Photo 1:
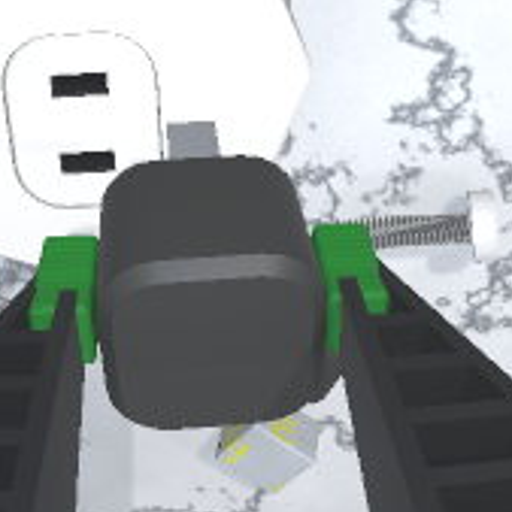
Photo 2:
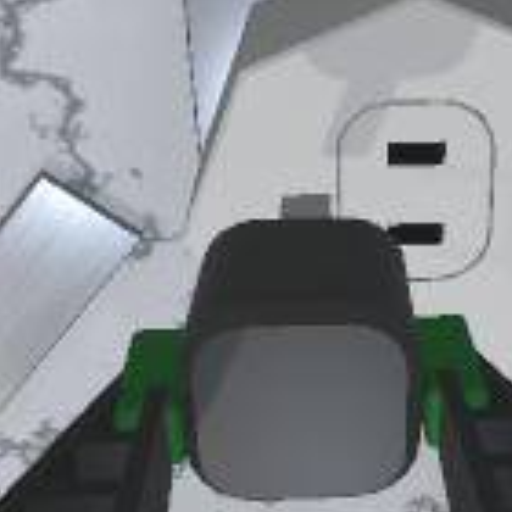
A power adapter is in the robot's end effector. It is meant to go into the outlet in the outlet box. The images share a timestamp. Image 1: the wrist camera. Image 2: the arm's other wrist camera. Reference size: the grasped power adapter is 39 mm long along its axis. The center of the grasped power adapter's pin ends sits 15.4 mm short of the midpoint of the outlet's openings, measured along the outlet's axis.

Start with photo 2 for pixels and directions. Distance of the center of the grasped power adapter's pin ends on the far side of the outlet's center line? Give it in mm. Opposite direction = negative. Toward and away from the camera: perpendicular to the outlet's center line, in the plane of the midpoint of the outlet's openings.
-2
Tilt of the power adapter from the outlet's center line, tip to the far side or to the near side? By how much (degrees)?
far side, 1 deg
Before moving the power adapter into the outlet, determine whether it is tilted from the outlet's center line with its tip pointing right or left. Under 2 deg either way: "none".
none
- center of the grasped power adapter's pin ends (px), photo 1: (192, 168)
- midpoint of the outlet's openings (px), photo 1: (83, 124)
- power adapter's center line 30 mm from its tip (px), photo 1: (208, 305)
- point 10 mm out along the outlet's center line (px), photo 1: (77, 155)
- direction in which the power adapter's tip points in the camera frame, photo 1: [-0.16, -0.48, 0.86]
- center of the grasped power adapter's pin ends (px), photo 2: (308, 244)
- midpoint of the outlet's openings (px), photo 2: (416, 195)
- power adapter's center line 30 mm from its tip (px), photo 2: (303, 366)
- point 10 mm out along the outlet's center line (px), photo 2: (424, 223)
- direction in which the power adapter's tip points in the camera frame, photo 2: [-0.08, -0.43, 0.90]
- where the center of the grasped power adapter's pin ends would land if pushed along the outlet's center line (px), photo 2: (307, 198)
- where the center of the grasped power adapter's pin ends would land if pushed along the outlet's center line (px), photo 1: (189, 119)
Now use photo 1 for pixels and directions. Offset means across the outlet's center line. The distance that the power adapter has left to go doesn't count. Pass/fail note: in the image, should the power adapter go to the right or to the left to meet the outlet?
To the left
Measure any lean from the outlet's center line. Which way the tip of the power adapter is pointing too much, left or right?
It points too much to the left.
